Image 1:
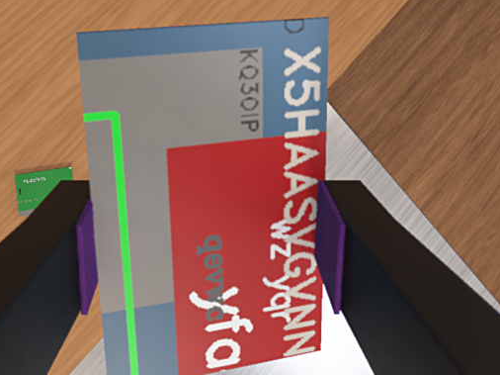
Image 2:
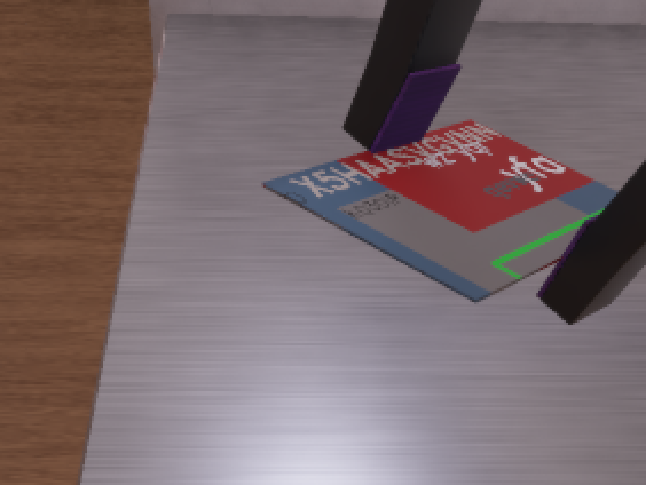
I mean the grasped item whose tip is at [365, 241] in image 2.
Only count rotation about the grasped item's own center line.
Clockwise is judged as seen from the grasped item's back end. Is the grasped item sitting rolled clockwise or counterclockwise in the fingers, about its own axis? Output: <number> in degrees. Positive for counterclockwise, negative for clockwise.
-13
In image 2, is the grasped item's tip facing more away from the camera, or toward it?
Toward
